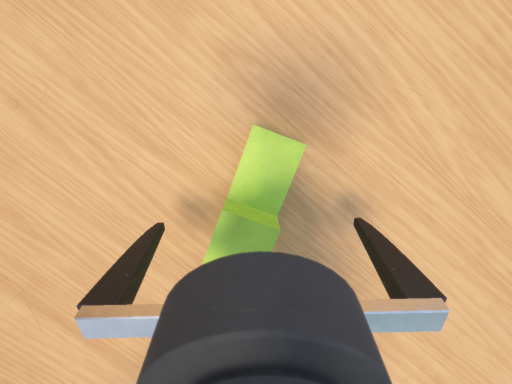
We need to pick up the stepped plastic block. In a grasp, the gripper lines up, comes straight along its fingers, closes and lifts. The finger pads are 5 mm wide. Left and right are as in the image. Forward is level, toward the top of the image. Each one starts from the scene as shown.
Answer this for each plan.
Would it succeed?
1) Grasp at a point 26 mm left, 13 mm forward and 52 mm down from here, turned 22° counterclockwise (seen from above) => No
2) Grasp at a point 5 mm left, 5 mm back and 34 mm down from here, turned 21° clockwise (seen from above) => Yes
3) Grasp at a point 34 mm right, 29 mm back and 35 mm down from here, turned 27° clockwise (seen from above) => No
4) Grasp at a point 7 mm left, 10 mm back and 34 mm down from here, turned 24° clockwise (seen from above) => Yes
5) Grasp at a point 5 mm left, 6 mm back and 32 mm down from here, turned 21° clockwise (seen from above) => Yes
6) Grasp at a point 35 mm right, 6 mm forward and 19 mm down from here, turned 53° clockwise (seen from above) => No
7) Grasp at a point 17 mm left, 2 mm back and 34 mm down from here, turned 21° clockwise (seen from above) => Yes
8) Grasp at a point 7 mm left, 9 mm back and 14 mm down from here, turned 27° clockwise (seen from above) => Yes
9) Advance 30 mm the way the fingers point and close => No
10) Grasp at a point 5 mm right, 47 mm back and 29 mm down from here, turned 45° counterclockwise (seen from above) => No
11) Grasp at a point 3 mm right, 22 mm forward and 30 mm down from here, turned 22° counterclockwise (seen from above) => No
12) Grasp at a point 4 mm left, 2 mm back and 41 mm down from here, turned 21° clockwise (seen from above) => Yes
